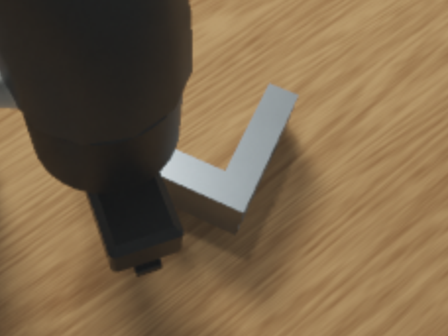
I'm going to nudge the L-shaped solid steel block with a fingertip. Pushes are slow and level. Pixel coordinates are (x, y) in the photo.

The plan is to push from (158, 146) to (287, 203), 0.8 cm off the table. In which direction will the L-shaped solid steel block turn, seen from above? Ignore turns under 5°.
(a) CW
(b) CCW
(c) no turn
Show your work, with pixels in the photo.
In the photo, it goes mostly right.
The center of mass is at (219, 165). Projected to the push's height, it's at (217, 172).
The push's line passes through the center of mass.
Pushing right, through the center of mass, slides it with almost no turn.
Answer: c
